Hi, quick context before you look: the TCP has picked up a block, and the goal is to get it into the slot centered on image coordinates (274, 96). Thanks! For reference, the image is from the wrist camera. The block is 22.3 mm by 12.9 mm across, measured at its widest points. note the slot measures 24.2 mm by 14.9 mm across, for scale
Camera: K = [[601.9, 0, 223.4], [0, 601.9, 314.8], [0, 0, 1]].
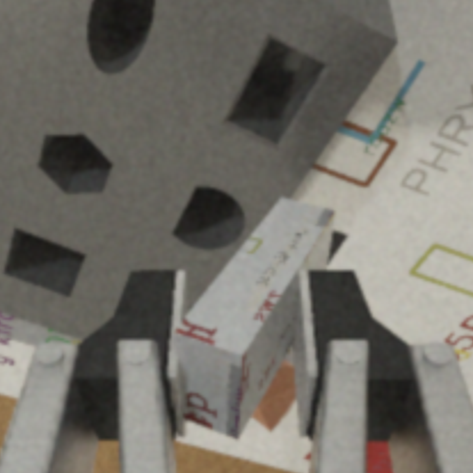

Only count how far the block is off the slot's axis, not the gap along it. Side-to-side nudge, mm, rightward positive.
-8.8 mm
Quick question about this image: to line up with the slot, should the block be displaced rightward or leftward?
It should be displaced leftward.
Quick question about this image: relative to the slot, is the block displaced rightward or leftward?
It's displaced rightward.
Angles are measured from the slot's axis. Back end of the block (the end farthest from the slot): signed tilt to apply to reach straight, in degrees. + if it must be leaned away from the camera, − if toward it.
9°
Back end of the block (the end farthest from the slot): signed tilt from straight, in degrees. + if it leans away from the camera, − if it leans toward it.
-9°
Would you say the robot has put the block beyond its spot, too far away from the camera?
Yes
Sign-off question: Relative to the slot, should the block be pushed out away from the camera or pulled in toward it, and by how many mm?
In toward the camera, 21.3 mm
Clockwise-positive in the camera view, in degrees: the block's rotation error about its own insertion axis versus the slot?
-26°
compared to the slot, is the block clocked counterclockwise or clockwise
counterclockwise
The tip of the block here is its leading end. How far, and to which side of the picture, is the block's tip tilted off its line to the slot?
19° to the right
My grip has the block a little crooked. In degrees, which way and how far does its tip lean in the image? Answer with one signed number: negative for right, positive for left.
-19°
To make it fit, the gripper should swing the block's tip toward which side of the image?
Left
